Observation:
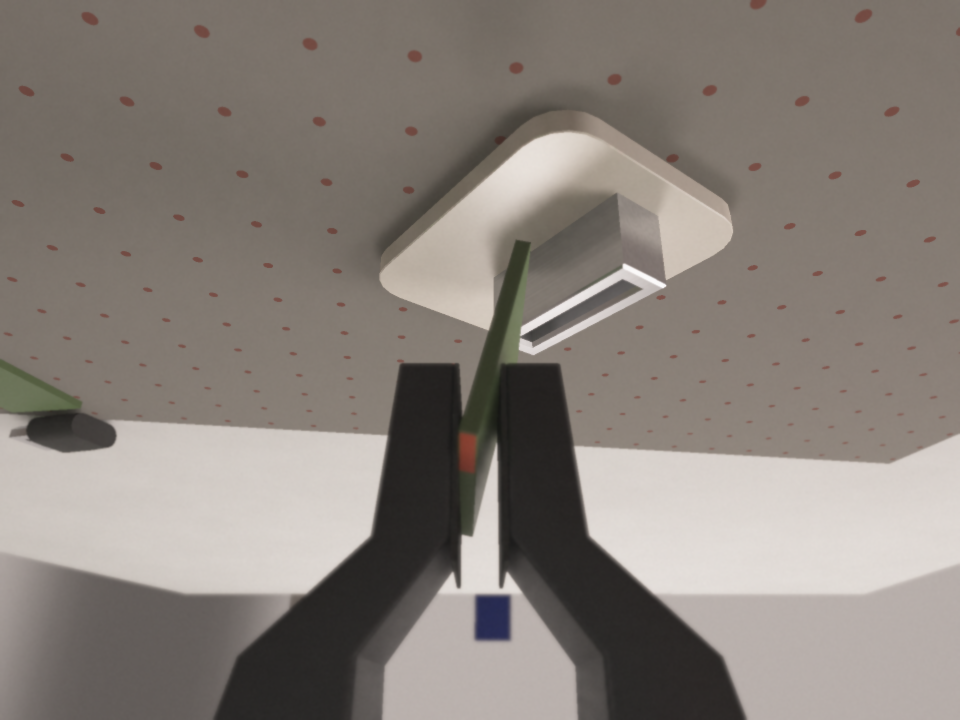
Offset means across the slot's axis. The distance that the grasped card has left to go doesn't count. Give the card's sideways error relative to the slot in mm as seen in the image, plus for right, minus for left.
-8.7 mm
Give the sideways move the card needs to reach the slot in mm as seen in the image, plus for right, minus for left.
+8.7 mm
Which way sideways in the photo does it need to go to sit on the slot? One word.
right
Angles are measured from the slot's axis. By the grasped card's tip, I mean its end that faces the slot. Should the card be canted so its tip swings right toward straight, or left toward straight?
Left
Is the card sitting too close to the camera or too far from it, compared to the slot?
Too close
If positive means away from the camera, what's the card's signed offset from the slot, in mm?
-15.0 mm
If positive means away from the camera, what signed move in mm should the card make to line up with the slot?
+15.0 mm
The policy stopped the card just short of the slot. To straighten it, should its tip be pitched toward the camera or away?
Its tip should be pitched toward the camera.
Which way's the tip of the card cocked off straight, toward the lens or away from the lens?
Away
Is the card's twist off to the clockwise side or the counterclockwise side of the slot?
counterclockwise
